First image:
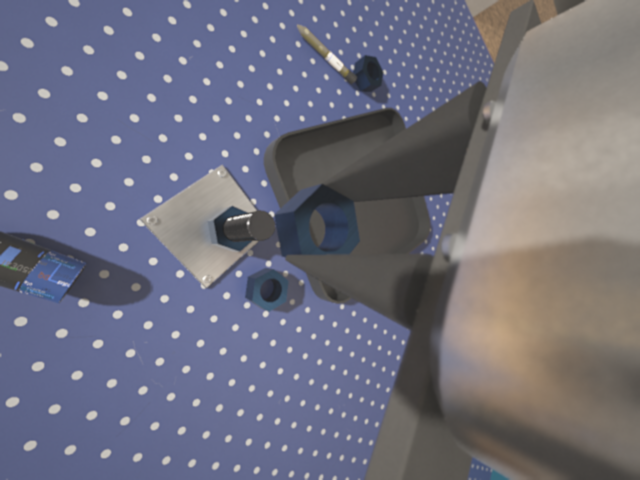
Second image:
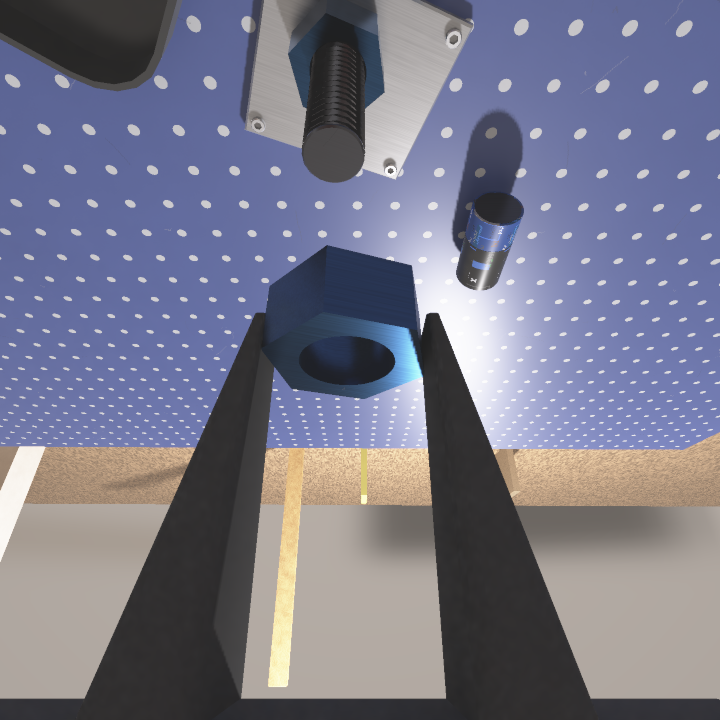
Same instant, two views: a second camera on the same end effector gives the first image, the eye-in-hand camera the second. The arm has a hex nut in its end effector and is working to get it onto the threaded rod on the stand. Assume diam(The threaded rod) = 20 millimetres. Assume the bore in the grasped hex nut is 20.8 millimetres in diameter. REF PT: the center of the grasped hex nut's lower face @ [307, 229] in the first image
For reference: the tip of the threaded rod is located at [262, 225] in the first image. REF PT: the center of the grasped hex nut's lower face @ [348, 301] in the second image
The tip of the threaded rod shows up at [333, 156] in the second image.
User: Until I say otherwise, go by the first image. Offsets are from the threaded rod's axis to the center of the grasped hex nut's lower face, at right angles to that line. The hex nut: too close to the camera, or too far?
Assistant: Too close
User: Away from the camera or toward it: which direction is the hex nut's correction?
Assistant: Away from the camera.
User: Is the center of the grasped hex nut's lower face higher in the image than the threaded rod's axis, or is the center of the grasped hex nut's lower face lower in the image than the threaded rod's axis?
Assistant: Lower
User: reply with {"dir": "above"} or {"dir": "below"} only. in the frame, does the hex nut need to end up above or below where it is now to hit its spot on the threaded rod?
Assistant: {"dir": "above"}
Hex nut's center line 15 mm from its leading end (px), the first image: [327, 227]
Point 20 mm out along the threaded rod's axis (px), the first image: [276, 223]
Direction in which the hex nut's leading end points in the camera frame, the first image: [-0.59, 0.01, 0.81]
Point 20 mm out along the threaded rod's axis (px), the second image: [330, 200]
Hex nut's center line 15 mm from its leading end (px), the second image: [347, 355]
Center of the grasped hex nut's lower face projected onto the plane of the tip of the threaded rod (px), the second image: [351, 155]
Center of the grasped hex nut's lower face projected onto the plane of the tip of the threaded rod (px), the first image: [258, 233]
